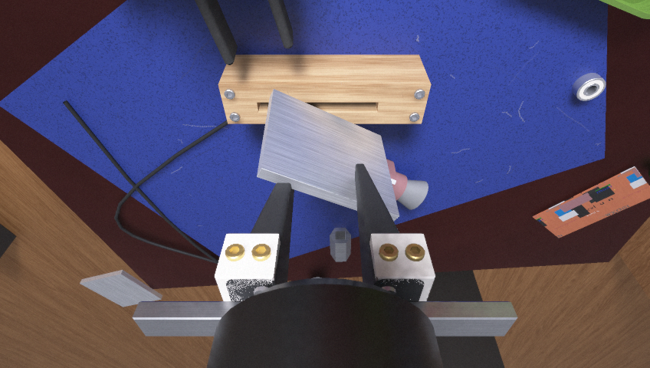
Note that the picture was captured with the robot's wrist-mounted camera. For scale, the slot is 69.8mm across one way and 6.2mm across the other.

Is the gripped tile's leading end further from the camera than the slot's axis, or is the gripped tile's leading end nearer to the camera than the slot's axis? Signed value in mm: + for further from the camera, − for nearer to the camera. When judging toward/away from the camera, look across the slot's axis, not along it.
2.4
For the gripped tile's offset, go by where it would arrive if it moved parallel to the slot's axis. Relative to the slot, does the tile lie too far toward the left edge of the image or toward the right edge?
It lies too far toward the right edge.
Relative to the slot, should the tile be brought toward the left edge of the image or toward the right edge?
It should be brought toward the left edge.
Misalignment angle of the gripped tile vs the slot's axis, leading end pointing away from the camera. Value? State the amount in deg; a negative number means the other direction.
1
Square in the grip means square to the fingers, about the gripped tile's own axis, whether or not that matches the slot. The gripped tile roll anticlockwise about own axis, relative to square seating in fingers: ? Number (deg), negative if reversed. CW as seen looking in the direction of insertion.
-28
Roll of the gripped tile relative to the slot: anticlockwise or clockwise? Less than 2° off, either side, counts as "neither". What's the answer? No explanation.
Clockwise
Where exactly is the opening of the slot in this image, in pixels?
(317, 107)
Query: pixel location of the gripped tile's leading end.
(328, 117)
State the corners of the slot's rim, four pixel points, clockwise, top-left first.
(256, 102), (378, 102), (377, 111), (258, 111)
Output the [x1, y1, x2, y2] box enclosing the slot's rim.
[256, 102, 378, 111]
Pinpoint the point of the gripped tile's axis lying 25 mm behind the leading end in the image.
(329, 144)
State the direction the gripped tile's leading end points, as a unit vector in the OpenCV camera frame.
[-0.03, -0.71, 0.71]
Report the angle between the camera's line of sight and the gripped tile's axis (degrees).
34
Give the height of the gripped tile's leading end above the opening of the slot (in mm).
6.2
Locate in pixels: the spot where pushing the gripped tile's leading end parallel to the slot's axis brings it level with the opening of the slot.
(328, 110)
